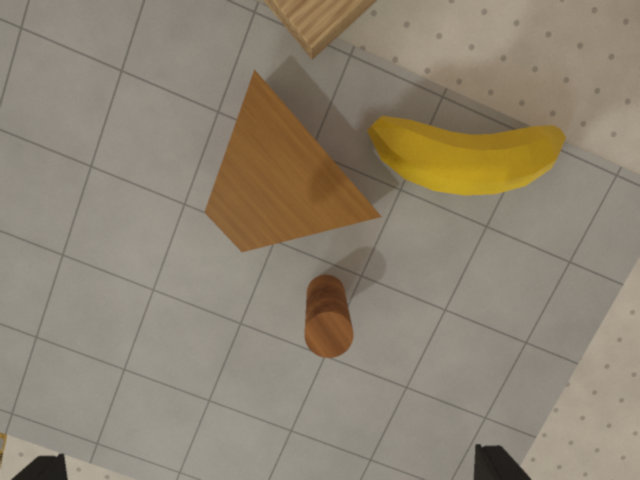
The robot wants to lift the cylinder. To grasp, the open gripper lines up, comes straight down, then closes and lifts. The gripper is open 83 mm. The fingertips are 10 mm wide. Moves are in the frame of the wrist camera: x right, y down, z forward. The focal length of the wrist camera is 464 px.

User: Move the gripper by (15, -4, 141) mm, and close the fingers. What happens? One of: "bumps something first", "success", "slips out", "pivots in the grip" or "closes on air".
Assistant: success
